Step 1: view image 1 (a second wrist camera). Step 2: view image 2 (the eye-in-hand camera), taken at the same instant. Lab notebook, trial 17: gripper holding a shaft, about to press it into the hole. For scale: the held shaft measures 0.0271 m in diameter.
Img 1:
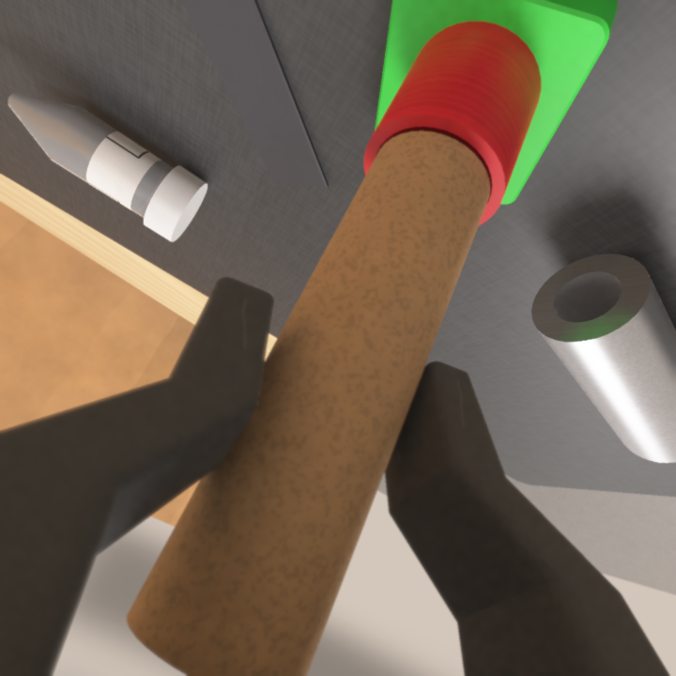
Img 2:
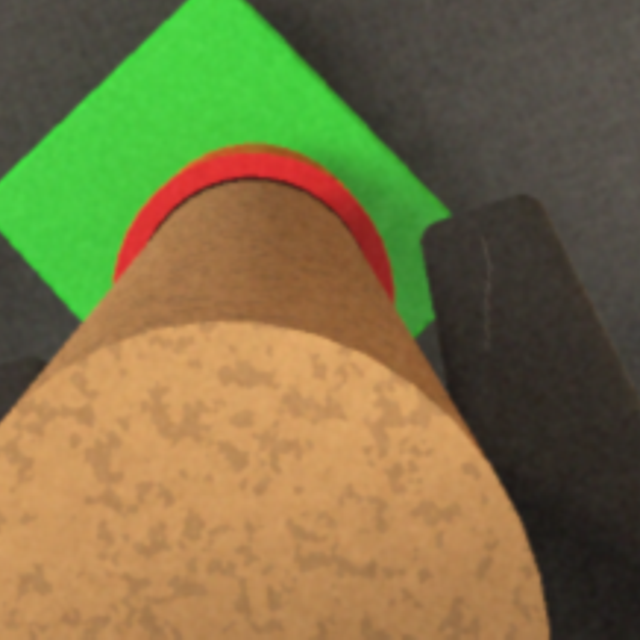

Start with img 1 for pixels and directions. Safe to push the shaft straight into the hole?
Yes. It's lined up and straight, so slide it straight in.
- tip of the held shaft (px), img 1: (429, 184)
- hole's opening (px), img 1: (430, 180)
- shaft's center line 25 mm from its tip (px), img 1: (390, 269)
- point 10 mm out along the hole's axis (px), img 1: (415, 212)
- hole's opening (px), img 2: (252, 296)
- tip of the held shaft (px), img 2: (253, 300)
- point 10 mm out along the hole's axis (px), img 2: (252, 310)
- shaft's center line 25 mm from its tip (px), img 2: (250, 340)
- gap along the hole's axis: 1.3 mm
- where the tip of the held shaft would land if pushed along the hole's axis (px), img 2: (253, 298)
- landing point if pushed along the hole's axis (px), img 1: (431, 180)
